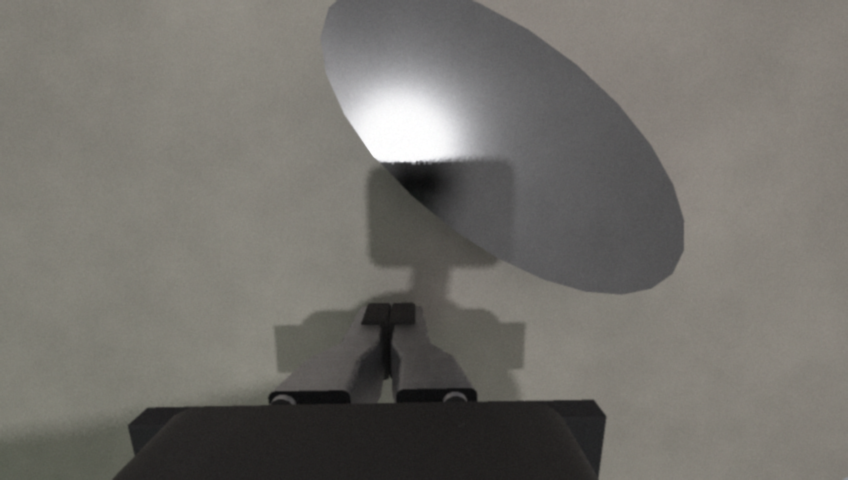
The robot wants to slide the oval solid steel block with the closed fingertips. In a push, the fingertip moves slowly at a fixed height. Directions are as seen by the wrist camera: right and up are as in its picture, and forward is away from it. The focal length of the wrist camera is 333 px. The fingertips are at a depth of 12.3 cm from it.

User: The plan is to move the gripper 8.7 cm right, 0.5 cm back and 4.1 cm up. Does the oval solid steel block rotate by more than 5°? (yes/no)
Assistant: yes

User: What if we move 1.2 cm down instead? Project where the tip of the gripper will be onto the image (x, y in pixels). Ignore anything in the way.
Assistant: (392, 363)
